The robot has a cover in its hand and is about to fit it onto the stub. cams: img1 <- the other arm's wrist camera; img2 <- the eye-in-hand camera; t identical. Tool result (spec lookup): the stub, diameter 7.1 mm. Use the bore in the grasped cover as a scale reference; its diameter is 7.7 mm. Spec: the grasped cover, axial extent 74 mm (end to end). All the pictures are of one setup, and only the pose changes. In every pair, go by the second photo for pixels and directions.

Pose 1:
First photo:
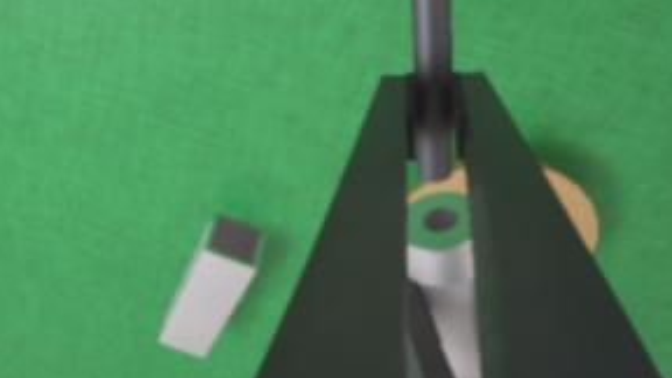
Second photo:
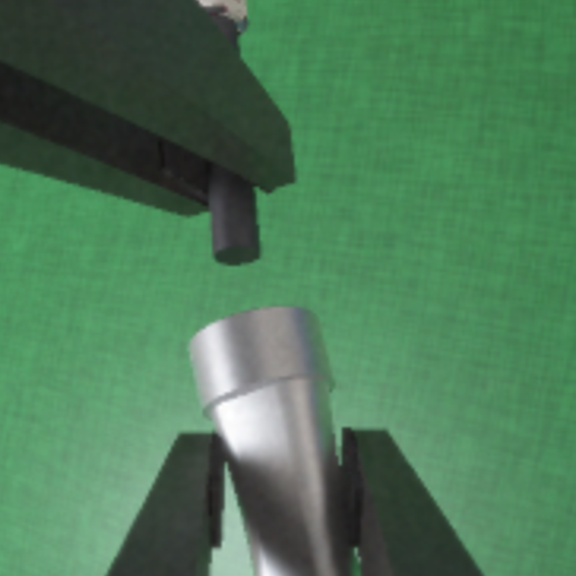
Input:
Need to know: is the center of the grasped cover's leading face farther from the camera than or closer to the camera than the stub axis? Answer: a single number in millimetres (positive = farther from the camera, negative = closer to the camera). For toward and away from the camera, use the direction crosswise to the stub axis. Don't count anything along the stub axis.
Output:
0.0
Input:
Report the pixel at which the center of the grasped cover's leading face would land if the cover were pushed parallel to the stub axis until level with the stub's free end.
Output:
(247, 254)

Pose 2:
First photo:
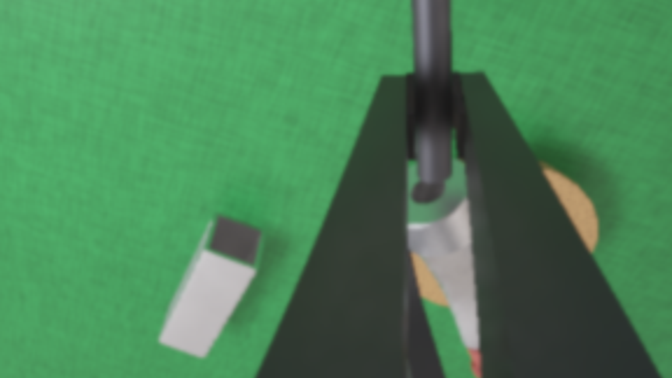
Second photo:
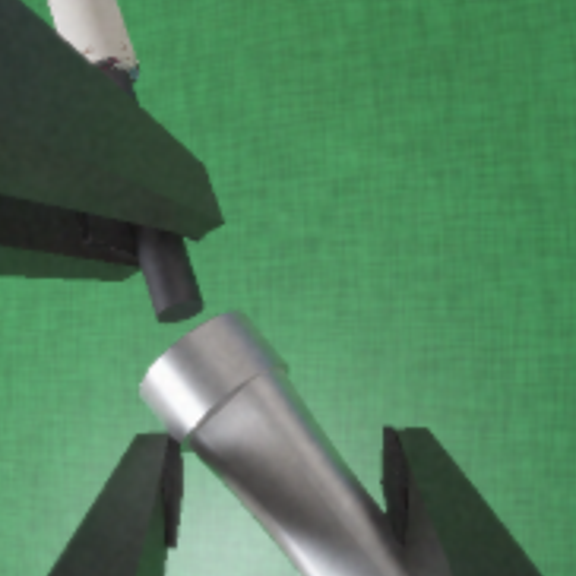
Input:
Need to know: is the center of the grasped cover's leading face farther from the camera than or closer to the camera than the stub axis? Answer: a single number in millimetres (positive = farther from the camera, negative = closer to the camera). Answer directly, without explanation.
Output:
2.6
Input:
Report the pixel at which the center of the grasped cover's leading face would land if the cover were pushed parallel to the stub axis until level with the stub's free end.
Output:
(182, 318)

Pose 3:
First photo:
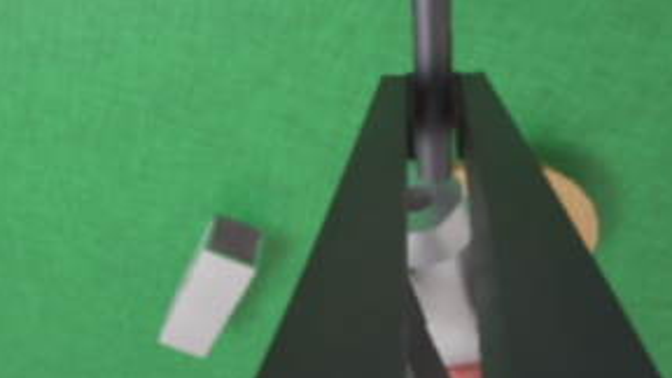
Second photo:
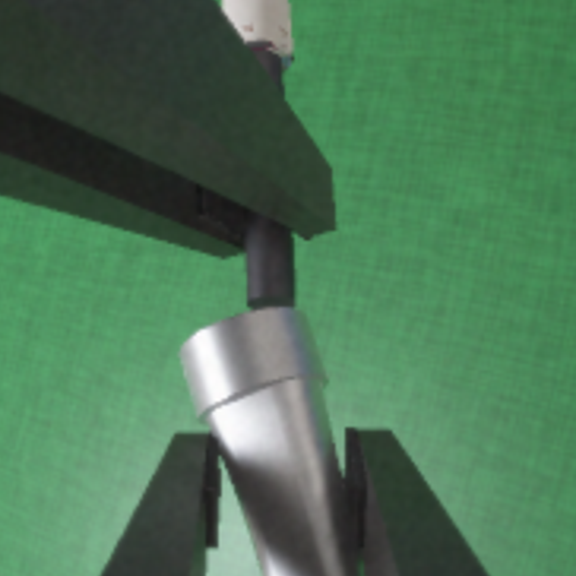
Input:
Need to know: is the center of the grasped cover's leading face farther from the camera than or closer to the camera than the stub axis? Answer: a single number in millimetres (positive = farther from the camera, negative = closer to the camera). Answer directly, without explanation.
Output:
0.0
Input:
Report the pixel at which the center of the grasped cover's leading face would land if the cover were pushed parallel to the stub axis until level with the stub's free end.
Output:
(242, 304)
